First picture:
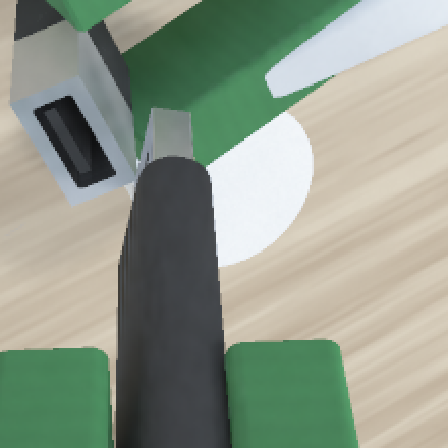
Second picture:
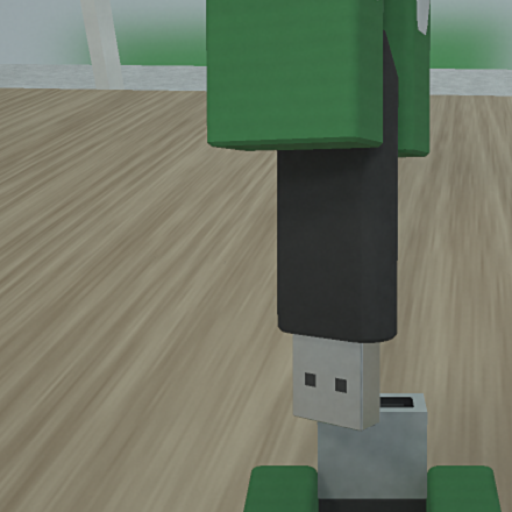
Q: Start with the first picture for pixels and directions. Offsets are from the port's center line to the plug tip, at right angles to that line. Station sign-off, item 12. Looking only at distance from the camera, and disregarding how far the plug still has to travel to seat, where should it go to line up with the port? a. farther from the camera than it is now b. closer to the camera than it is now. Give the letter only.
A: b

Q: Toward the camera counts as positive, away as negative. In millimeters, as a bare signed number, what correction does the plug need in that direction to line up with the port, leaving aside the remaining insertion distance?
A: 2

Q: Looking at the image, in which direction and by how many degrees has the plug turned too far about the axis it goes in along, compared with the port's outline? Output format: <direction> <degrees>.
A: clockwise 34

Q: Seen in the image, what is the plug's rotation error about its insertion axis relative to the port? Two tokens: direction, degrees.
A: clockwise 34

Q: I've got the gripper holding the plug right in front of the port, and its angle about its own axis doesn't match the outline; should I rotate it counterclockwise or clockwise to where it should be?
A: Rotate it 34° counterclockwise.

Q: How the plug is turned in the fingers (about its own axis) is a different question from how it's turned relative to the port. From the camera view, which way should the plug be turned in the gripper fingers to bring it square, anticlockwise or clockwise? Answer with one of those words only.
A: anticlockwise

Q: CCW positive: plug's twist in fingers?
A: -12°

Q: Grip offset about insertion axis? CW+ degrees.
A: +12°

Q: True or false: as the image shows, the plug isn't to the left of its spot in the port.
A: True

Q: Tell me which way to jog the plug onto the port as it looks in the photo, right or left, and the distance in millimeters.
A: Left, 10 millimeters

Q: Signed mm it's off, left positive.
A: -10 mm

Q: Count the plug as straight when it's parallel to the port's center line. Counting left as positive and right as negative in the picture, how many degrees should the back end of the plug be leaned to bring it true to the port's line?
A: -3°

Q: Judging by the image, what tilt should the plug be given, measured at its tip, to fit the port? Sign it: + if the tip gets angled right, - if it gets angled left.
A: -3°

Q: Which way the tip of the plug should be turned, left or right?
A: It should be turned to the left.
